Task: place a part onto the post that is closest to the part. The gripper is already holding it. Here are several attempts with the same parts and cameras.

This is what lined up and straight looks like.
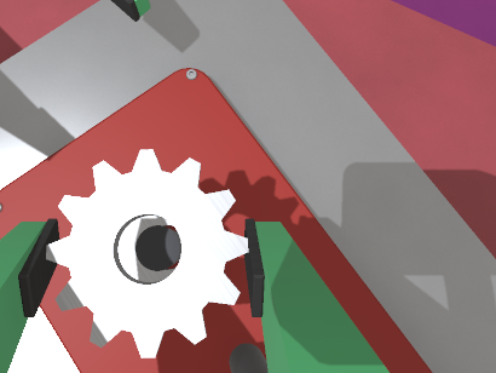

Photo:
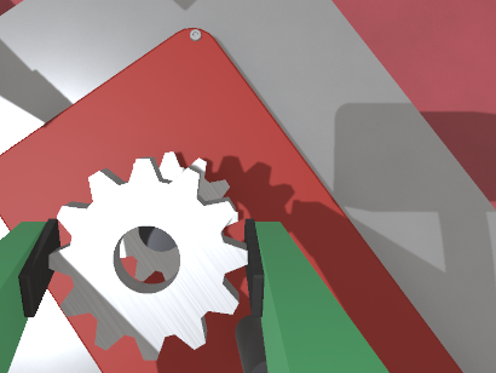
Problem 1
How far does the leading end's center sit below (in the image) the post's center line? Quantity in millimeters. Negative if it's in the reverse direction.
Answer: 5
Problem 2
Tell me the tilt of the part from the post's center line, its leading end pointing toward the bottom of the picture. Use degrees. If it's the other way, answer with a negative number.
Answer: -8
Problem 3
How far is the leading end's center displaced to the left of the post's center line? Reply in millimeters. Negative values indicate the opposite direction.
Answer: 2
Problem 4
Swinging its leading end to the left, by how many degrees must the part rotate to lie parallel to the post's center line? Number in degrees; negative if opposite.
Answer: 4

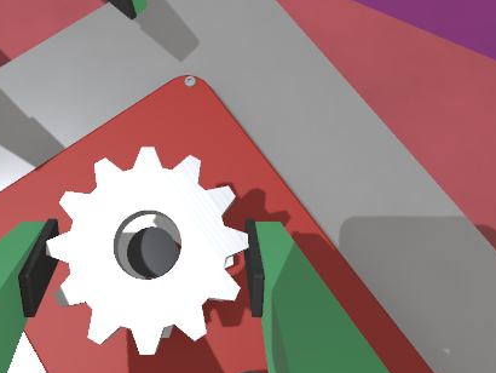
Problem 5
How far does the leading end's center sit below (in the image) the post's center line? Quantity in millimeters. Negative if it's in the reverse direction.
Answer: -1
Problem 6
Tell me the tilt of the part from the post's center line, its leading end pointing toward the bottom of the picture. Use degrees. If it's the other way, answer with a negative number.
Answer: 0
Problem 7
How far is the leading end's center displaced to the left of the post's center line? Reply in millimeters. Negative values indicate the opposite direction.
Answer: 0
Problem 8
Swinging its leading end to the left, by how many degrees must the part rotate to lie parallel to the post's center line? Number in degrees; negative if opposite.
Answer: 0

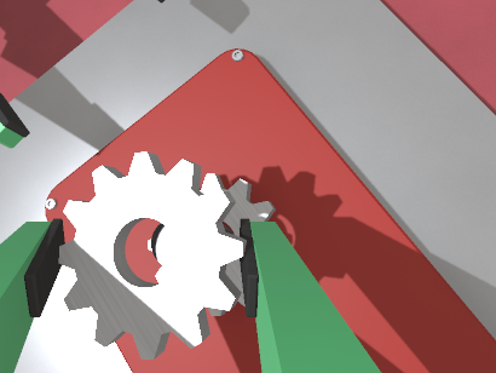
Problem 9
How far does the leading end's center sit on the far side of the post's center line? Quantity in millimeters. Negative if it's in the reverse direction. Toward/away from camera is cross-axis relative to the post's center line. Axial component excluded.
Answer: 2
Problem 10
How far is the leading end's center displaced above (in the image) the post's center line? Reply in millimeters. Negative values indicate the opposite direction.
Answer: -2
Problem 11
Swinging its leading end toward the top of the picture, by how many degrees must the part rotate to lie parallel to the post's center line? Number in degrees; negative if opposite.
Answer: -4

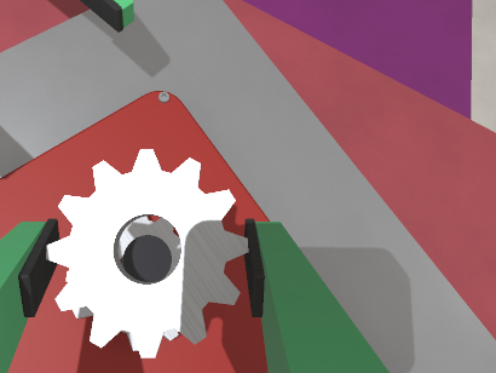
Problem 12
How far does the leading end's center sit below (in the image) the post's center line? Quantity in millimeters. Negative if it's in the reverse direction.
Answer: -2
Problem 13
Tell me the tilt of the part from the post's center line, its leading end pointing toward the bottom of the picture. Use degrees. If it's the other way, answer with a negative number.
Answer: -8
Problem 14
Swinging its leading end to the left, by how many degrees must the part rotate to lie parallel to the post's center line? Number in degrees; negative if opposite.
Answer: 10

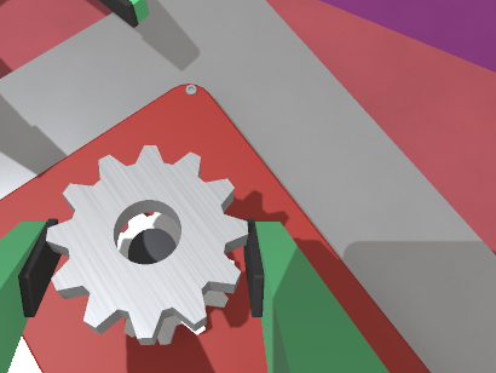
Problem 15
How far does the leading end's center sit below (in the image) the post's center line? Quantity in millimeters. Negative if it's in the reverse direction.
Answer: -2
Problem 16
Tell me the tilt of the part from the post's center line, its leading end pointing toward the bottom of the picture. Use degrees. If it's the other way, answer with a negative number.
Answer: 13
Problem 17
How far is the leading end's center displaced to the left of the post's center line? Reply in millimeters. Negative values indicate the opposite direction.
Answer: 0

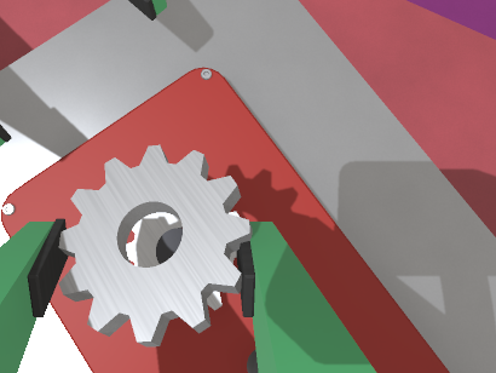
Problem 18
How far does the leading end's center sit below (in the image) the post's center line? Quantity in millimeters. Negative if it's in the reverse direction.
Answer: -2
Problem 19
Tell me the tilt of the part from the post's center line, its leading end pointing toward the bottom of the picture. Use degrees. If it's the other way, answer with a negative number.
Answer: 18
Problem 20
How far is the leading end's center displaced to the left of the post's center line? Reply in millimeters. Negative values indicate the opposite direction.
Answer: 4
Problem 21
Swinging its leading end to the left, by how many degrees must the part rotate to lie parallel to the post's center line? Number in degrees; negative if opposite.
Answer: 11
